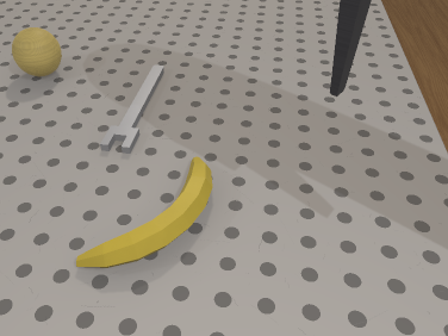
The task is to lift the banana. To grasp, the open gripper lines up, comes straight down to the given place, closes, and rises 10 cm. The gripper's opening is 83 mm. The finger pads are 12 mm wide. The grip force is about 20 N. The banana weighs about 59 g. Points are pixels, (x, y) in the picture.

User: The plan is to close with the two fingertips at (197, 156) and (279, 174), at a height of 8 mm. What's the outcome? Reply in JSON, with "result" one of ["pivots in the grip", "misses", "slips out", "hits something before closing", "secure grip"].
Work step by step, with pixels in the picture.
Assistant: Way in: a finger hits the banana at (195, 157).
Answer: {"result": "hits something before closing"}
